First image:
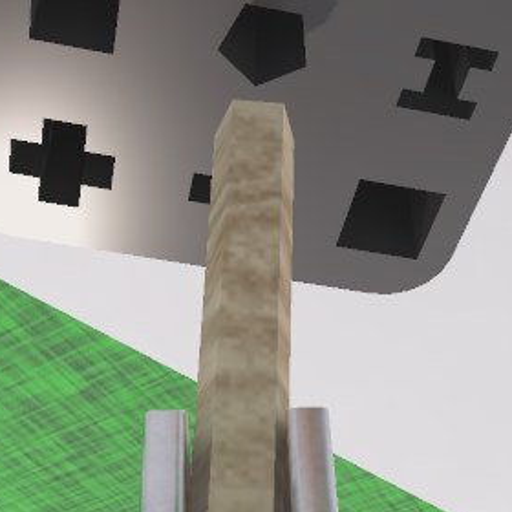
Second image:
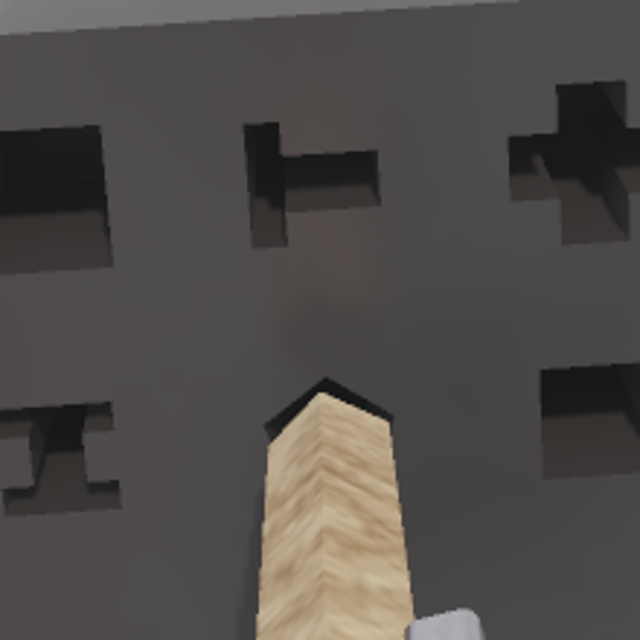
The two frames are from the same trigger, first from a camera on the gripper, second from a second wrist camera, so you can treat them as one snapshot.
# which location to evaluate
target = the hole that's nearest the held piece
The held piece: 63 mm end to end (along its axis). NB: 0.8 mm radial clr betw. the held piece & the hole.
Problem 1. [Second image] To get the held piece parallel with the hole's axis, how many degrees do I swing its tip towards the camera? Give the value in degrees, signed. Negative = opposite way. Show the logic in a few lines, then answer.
If it were straight, the held piece would be seen about 29° from end-on
It's seen about 21° from end-on
Its rear end leans 29 - 21 = 8° towards the camera, so its tip points away from the camera
Answer: 8

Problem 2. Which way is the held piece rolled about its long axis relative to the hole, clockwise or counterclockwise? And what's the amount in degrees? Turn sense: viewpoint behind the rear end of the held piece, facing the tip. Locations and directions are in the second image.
counterclockwise, 7 deg

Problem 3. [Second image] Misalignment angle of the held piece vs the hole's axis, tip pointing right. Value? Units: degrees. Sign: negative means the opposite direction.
0

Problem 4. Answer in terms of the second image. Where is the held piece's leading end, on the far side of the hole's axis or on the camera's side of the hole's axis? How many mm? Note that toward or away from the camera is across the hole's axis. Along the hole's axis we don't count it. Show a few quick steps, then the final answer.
The second image: tip at (332, 452), hole at (330, 440)
The first image: tip at (255, 126), hole at (265, 45)
Let g be the gap along the axis, d the offset away from the second image's camera, and s the offset to the right in the second image
s ≈ 0.1 mm
In the second image it looks 1.0 mm out along the axis: 0.48 g + 0.88 d = 1.0
In the first image it looks 10.1 mm out along the axis: 0.52 g - 0.83 d - 0.19 s = 10.1
Solving: g = 11.4 mm, d = -5.1 mm
Answer: camera's side, 5.1 mm
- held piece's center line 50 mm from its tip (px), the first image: (241, 457)
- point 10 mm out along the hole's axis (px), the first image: (265, 88)
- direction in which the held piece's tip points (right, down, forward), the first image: [0.04, -0.86, 0.51]
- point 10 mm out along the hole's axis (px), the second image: (333, 496)
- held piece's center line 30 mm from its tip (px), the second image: (338, 617)
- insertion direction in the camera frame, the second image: [-0.04, -0.21, 0.98]
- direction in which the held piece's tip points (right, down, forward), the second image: [-0.02, -0.08, 1.00]
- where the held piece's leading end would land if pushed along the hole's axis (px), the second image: (329, 390)
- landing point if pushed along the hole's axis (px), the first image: (256, 77)
